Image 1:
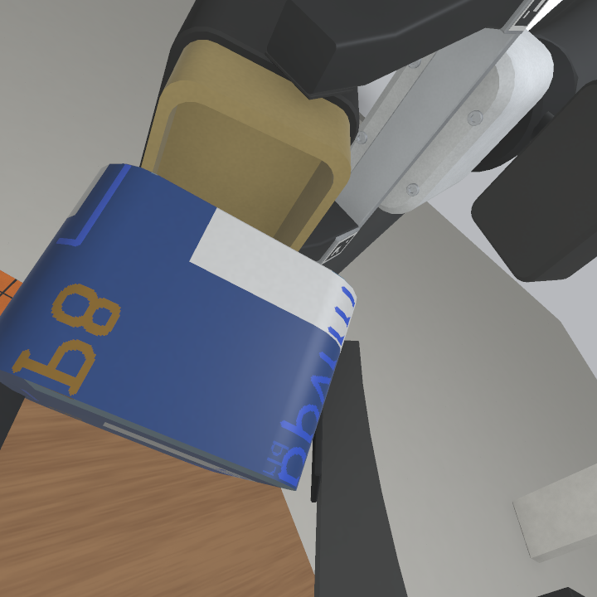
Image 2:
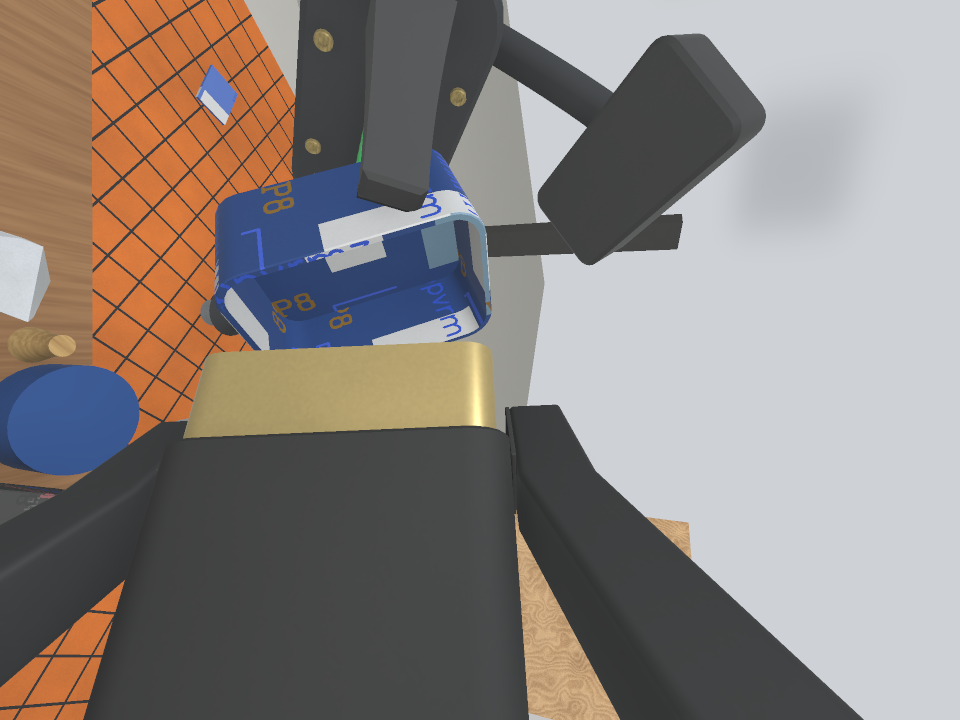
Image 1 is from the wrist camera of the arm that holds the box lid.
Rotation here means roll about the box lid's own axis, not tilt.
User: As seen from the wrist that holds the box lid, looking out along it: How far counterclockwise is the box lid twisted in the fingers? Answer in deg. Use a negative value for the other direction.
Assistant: -25
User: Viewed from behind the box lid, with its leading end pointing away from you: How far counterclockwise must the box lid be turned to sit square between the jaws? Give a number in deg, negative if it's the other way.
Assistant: +25
